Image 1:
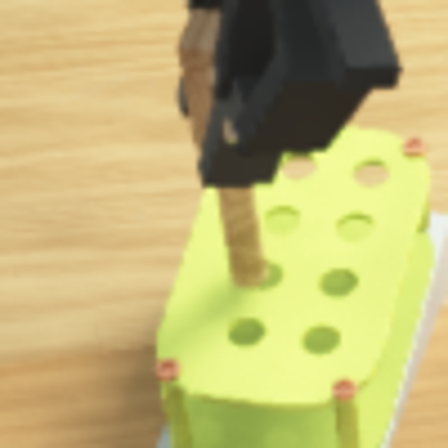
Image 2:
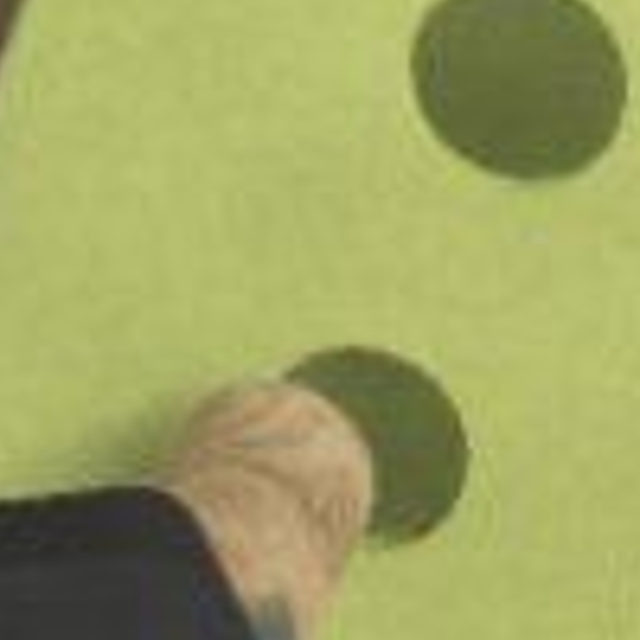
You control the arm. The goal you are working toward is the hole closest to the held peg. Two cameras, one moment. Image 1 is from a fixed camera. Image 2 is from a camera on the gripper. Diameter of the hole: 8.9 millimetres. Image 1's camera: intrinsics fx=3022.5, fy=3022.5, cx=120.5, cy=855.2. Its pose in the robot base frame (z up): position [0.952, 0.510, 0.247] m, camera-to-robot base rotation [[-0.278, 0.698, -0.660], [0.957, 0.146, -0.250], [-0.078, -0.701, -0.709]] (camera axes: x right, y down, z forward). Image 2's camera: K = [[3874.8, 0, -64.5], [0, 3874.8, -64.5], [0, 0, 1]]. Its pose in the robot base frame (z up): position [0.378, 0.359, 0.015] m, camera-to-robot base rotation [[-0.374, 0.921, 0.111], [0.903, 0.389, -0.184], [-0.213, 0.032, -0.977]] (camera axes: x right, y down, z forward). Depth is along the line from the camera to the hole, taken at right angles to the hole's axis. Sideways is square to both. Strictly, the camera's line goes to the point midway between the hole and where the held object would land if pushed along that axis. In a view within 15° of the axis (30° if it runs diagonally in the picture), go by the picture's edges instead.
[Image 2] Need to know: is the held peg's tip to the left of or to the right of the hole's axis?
Left
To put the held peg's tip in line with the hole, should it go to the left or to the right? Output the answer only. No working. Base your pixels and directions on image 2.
Right
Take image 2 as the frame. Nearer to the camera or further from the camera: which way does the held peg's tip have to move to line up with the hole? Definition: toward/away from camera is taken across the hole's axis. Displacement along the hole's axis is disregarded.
Nearer
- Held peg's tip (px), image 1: (249, 274)
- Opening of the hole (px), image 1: (264, 275)
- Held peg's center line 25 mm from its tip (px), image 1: (236, 199)
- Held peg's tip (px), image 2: (271, 476)
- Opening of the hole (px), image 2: (361, 449)
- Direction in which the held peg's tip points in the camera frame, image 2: [0.30, -0.29, 0.91]
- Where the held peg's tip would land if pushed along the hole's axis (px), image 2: (281, 459)
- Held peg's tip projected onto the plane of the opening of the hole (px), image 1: (249, 280)
